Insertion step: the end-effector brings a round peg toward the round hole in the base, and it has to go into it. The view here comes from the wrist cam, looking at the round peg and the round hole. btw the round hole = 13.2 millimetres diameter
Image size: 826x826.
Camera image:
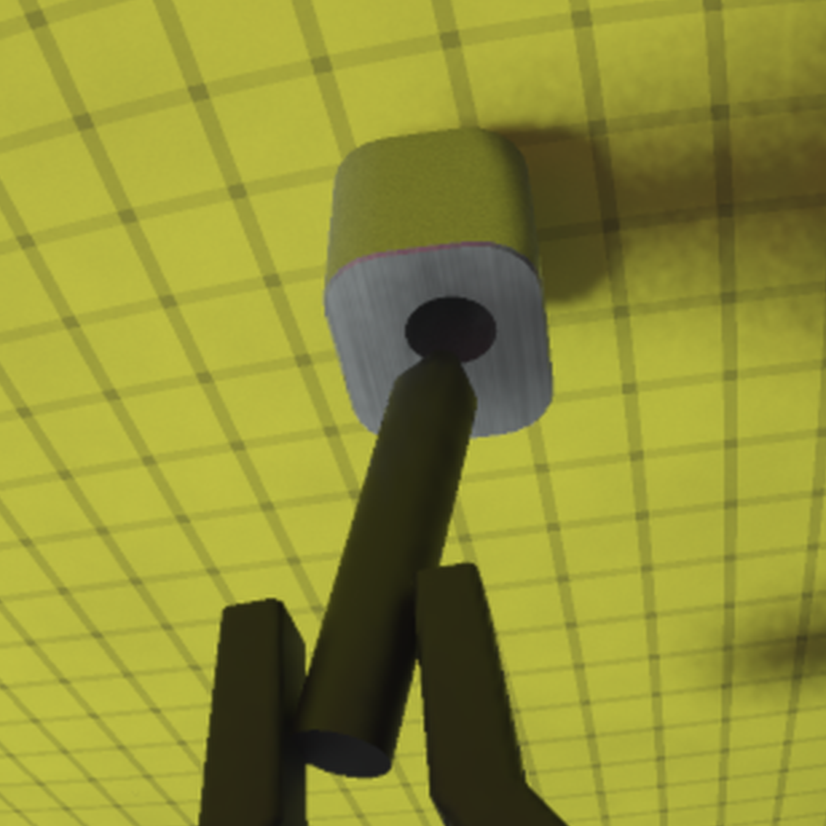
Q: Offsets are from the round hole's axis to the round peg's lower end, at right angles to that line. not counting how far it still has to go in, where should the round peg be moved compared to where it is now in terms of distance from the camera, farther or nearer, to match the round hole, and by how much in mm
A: farther, 1.0 mm
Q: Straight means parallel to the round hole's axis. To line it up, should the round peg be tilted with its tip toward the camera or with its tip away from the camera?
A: Tilt it 3° with its tip away from the camera.
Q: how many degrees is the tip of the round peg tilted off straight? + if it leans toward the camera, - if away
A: +3°
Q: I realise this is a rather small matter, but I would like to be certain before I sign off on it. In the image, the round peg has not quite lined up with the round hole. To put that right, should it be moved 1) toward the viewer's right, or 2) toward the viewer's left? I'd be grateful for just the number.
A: 1
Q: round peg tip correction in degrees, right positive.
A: -12
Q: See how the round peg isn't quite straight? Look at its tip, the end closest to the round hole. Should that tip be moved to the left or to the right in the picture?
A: Left
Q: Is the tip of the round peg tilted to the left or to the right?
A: The tip is tilted to the right.
